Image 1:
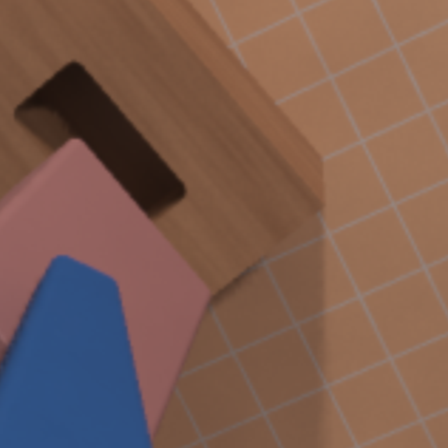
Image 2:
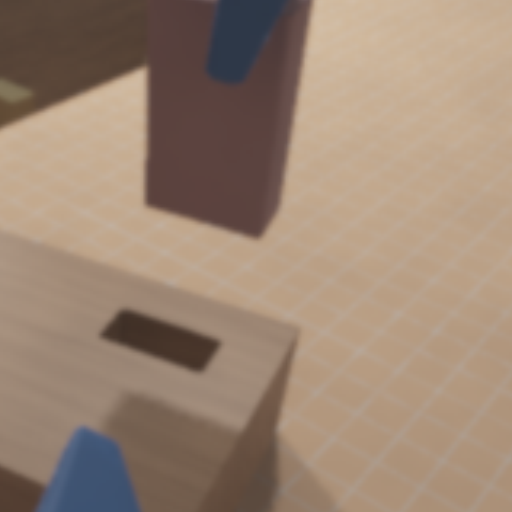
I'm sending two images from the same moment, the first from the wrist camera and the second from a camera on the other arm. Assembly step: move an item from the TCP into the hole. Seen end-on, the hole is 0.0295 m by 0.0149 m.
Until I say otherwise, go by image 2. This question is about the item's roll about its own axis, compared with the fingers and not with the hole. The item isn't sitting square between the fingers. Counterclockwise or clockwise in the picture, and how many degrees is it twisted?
Clockwise, 19.4°
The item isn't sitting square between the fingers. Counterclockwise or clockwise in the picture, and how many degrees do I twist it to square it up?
Counterclockwise, 19.4°
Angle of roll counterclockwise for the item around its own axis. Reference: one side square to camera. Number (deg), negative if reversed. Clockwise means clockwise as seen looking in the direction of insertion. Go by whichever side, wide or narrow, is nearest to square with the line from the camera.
-19.8
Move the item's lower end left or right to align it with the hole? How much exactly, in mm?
Left, 9 mm
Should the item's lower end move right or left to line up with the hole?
Left
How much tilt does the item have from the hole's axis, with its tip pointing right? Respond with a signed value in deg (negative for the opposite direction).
1.9
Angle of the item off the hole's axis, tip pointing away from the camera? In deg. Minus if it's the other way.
6.1
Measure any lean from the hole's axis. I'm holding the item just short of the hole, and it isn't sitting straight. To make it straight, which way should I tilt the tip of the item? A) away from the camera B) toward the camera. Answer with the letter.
B
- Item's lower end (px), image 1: (108, 245)
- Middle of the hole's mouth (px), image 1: (99, 152)
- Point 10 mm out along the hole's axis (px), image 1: (89, 165)
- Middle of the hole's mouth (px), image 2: (160, 339)
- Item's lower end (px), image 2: (211, 206)
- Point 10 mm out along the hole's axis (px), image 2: (163, 308)
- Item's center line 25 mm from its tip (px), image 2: (220, 106)
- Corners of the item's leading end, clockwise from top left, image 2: (167, 174), (281, 207), (260, 241), (141, 206)
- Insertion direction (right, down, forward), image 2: [-0.03, 0.76, 0.65]
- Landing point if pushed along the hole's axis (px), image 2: (194, 342)
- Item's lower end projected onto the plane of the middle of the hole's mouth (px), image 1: (145, 178)
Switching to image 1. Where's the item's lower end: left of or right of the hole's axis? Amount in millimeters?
Right, 8 mm
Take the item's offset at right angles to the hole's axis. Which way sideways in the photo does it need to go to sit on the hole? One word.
left
